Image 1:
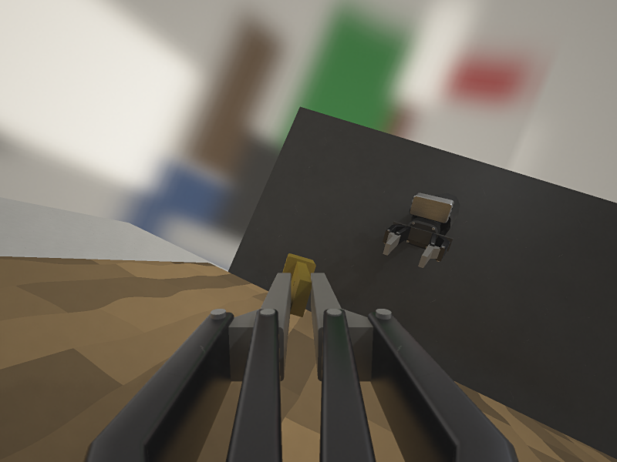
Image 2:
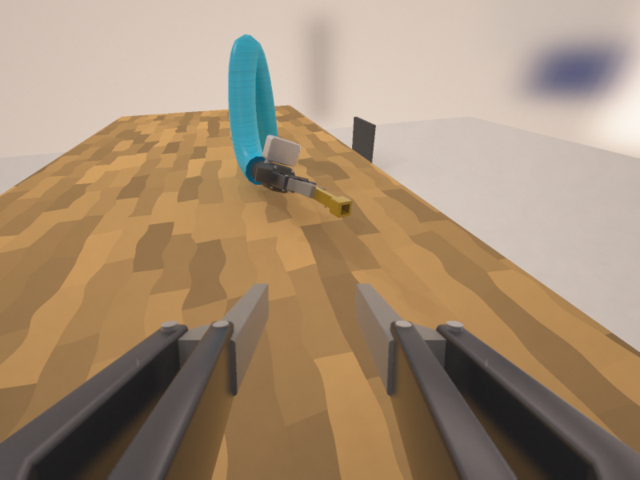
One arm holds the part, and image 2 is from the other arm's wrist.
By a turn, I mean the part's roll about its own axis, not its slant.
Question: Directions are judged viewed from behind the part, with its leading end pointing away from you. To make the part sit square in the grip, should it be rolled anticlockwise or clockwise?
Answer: anticlockwise
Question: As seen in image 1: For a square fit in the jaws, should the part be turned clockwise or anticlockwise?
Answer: anticlockwise
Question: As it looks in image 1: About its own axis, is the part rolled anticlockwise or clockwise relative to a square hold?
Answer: clockwise
